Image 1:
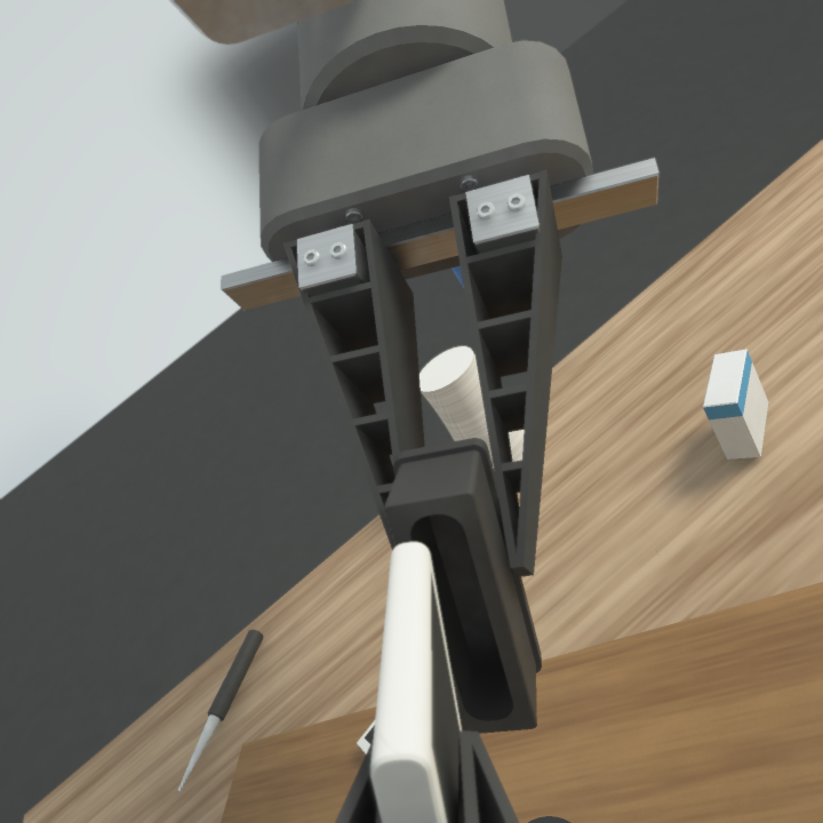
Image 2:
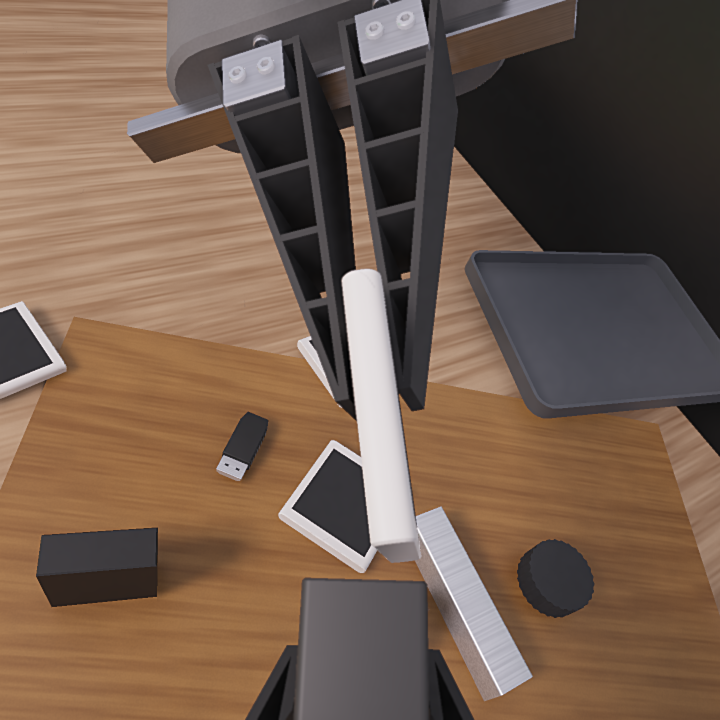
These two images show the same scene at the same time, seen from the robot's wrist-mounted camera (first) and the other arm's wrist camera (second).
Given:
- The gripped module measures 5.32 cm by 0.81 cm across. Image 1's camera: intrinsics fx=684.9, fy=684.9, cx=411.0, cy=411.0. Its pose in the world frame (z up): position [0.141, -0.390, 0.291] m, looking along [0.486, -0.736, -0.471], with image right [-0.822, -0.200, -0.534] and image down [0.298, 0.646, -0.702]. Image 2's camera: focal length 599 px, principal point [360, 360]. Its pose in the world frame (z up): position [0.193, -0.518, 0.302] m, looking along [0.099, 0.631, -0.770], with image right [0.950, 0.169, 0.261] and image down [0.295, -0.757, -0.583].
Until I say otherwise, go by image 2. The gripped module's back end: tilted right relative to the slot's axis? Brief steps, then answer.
Leading end at [400, 554]
50 mm back along its center line: [373, 339]
If it were straight, that would be at [401, 338]
The difference has a component of 27.7 px left
At about 4.13 px/mm, that's 27.7 / 4.13 = 6.7 mm
Its back end leans asin(6.7 / 50) = 8° that way, so its leading end points right
Answer: no

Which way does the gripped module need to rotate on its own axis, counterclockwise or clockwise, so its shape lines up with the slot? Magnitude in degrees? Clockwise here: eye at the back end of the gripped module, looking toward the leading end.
6° counterclockwise

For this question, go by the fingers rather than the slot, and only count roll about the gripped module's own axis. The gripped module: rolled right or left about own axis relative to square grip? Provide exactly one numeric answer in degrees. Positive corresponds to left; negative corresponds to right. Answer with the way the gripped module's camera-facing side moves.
-9

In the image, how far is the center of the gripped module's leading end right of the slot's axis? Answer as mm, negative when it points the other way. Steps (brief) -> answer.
Leading end at [400, 554], slot at [364, 586]
Gap along the axis ≈ 6.5 mm
Pushed straight in, it lands at [400, 587]
Its miss has a component of 36.2 px right
Scale that way ≈ 4.84 px/mm
Offset = 36.2 / 4.84 = 7.5 mm
Answer: 7.5
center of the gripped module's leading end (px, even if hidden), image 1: [428, 646]
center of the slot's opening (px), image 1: [464, 624]
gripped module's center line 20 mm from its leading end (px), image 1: [428, 716]
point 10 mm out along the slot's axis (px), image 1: [460, 655]
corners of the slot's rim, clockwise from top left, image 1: [404, 519], [459, 511], [517, 718], [468, 722]
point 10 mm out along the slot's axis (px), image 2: [365, 536]
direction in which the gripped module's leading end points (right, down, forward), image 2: [0.11, 0.92, -0.38]
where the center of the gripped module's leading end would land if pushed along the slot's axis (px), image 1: [431, 627]
